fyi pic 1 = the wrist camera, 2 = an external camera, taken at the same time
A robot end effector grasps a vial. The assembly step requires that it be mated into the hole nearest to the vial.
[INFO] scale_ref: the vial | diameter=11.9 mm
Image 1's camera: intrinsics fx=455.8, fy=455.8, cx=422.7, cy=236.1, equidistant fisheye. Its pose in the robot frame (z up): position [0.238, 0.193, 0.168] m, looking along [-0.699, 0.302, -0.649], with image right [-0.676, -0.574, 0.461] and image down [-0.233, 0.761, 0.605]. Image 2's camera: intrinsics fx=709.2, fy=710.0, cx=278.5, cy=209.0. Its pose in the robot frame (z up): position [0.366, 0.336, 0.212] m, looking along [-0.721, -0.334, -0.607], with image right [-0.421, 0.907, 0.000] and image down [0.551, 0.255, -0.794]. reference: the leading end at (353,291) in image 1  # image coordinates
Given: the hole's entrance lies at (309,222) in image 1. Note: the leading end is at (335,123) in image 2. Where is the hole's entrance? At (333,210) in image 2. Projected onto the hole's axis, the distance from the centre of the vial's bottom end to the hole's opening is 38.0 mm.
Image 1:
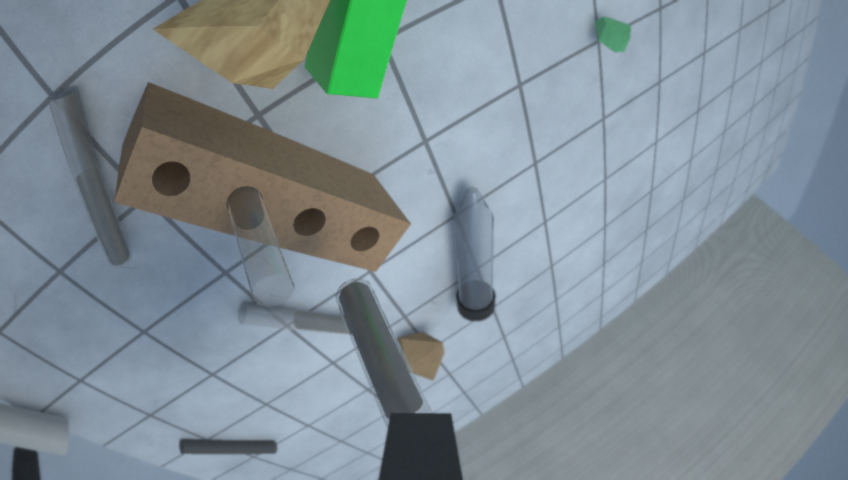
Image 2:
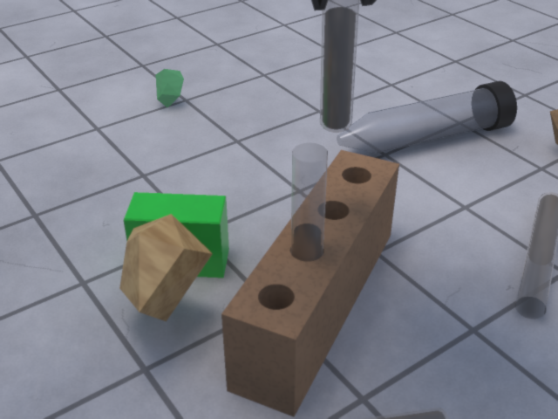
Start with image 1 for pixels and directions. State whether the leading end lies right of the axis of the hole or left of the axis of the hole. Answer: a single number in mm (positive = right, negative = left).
3
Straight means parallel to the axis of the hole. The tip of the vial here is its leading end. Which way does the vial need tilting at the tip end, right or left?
Left
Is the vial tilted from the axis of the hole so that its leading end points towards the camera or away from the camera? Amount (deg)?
Away, 3 degrees
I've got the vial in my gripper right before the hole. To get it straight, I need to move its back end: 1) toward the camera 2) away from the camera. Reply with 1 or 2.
2
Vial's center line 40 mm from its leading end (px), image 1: (399,396)
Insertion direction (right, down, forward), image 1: [-0.46, -0.61, 0.65]
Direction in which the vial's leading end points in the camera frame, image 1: [-0.39, -0.60, 0.70]
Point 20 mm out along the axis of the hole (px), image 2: (335,168)
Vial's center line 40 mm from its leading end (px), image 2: (339,24)
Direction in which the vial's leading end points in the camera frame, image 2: [0.02, 0.74, 0.68]
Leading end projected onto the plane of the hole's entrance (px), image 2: (331,206)
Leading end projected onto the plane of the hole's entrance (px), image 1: (316,220)
